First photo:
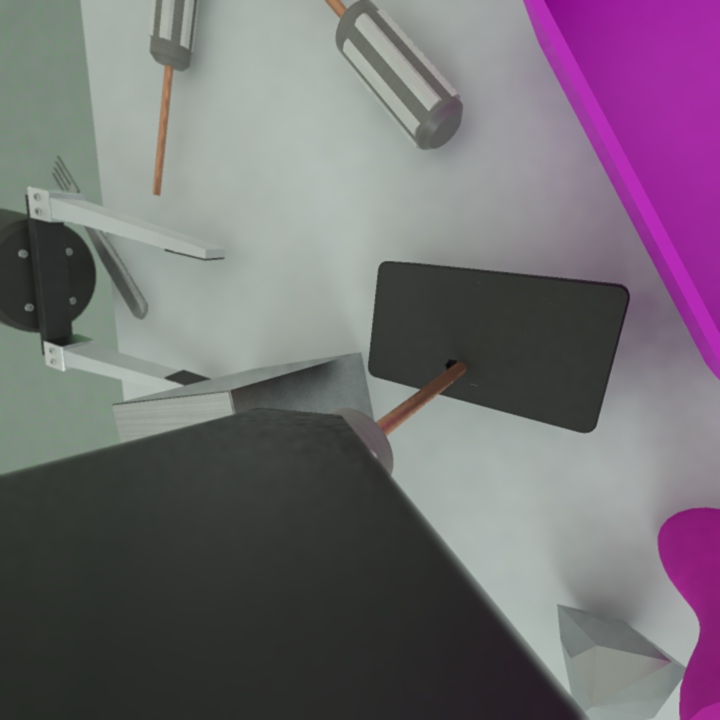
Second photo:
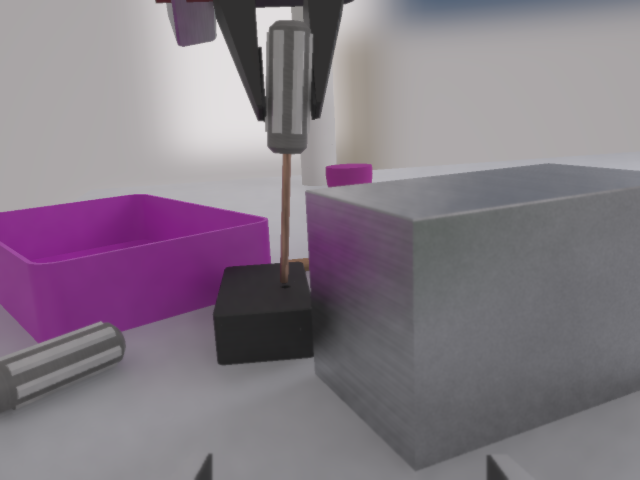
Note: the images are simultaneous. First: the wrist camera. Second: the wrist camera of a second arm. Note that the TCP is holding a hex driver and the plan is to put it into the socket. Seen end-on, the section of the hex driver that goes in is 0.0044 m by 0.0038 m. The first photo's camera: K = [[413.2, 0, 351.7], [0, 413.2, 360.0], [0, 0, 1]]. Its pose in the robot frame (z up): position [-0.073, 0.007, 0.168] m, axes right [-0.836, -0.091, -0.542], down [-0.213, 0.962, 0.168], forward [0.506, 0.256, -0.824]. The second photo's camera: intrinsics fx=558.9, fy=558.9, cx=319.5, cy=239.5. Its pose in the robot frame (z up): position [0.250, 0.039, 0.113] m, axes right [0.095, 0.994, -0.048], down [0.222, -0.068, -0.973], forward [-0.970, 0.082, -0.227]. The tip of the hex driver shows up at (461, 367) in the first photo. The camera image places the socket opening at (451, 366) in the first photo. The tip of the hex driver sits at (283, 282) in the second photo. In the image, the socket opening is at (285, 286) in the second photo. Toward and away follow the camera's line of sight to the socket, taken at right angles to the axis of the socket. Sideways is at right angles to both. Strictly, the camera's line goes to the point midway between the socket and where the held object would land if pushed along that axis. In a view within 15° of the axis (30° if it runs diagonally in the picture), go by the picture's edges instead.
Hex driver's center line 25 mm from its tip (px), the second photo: (284, 235)
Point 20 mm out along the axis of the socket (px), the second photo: (283, 249)
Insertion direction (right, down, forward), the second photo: [0.05, 0.97, 0.23]

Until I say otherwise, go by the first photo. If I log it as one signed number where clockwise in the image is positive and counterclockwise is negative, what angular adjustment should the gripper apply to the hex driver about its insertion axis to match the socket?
18°

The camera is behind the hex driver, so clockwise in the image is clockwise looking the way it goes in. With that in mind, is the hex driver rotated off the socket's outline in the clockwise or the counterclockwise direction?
It's rotated off in the counterclockwise direction.
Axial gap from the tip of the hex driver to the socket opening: 1.1 mm
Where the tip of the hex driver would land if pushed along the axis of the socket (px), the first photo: (462, 366)

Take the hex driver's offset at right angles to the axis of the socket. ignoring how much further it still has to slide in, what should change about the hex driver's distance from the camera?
make it farther
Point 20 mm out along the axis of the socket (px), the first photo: (430, 377)
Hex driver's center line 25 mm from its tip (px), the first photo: (433, 388)

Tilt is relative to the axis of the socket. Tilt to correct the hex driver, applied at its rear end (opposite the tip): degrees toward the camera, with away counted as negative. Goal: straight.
3°
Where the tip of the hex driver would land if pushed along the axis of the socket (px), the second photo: (284, 284)

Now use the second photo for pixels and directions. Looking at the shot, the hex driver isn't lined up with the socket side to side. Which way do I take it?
Right

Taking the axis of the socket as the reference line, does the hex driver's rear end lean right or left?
Right

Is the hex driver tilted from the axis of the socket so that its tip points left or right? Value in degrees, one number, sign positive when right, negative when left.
-5
